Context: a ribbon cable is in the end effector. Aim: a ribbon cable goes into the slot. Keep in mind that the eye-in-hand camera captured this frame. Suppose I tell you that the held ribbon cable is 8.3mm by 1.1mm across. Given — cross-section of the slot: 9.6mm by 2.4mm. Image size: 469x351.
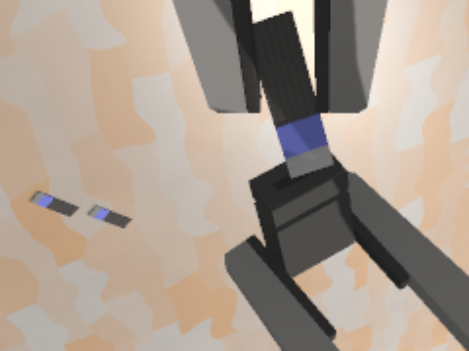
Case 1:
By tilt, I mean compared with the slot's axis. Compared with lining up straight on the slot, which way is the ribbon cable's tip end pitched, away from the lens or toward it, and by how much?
Toward the lens, 21°

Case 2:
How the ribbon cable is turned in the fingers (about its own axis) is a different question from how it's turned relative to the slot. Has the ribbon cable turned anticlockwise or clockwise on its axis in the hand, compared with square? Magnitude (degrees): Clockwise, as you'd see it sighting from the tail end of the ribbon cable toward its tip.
Anticlockwise, 12°

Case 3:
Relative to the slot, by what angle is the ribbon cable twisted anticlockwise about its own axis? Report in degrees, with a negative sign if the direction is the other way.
-16

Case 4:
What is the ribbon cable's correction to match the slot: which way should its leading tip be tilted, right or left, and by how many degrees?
Left, 6 degrees

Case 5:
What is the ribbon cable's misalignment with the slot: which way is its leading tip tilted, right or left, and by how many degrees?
Right, 6 degrees
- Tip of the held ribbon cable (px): [312, 170]
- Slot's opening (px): [297, 174]
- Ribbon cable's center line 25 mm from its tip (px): [272, 34]
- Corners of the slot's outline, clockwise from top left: [272, 182], [315, 158], [322, 166], [278, 190]

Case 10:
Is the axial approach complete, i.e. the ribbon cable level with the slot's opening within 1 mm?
Yes
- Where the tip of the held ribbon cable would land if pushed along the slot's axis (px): [312, 173]
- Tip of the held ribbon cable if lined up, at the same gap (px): [296, 171]
